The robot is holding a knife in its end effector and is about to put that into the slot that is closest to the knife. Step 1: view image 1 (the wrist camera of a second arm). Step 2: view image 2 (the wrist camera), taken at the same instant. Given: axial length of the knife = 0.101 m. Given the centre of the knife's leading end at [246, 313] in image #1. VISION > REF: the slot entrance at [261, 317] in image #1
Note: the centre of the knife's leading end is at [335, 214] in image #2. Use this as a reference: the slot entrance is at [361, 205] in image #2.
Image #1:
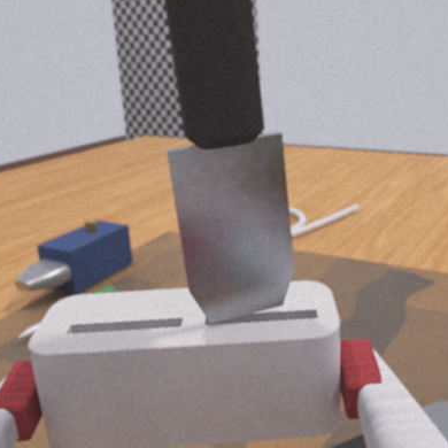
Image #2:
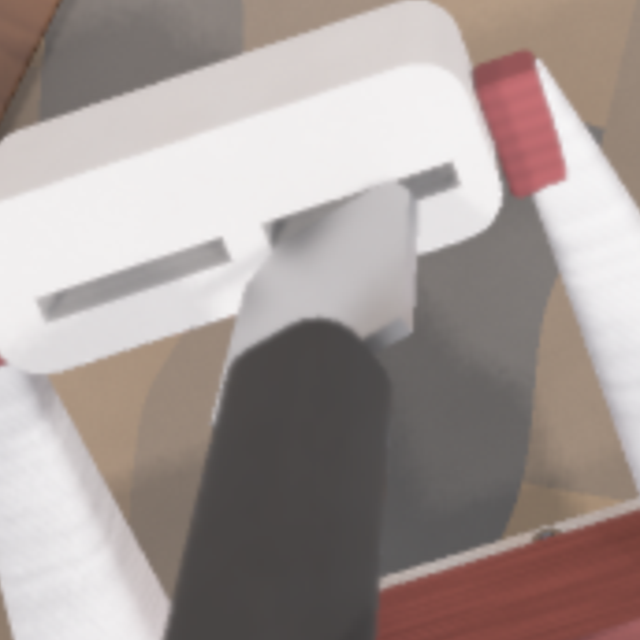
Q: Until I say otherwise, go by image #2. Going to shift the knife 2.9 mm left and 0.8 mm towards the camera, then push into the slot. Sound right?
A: No. That move goes the wrong way. Tilt the knife's back end 3° right, pivoting on its leading end. Roll it 14° clockwise, as seen from its back end. Shift the knife 2.9 mm right and 0.8 mm towards the camera. Then slide it straight in.
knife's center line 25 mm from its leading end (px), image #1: [232, 198]
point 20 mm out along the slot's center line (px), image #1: [255, 227]
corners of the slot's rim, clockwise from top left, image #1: [205, 316], [316, 309], [318, 318], [204, 325]
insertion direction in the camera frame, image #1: [0.05, 0.95, 0.30]
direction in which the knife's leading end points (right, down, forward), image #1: [0.10, 0.95, 0.29]
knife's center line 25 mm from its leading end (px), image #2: [319, 321]
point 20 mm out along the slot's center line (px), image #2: [360, 285]
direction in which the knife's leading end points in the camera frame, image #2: [0.01, -0.37, 0.93]
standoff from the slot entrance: 1.0 mm
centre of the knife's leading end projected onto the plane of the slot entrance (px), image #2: [335, 211]
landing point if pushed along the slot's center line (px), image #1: [246, 317]
